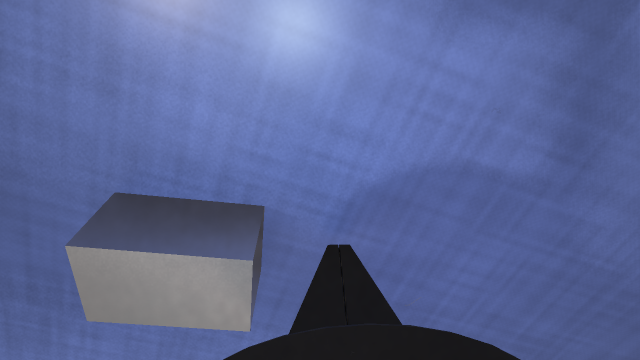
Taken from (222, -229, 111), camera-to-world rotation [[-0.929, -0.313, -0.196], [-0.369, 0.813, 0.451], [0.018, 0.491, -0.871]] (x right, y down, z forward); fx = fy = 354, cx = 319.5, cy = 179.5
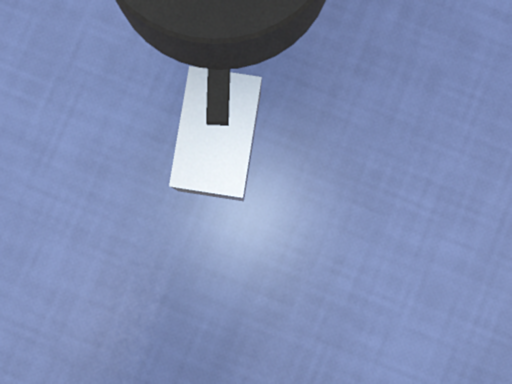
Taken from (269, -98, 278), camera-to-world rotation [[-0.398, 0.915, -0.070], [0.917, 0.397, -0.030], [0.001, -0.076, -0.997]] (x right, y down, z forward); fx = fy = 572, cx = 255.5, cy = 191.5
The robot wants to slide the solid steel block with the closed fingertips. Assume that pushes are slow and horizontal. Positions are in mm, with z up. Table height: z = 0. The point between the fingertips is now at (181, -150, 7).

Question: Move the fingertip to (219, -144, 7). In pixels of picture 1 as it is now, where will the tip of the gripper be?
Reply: (235, 232)

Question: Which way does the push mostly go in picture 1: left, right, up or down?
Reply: left

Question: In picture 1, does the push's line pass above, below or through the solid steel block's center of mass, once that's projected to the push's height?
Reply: Above it

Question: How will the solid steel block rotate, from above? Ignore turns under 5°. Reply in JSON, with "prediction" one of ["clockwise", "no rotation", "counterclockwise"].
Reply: {"prediction": "counterclockwise"}
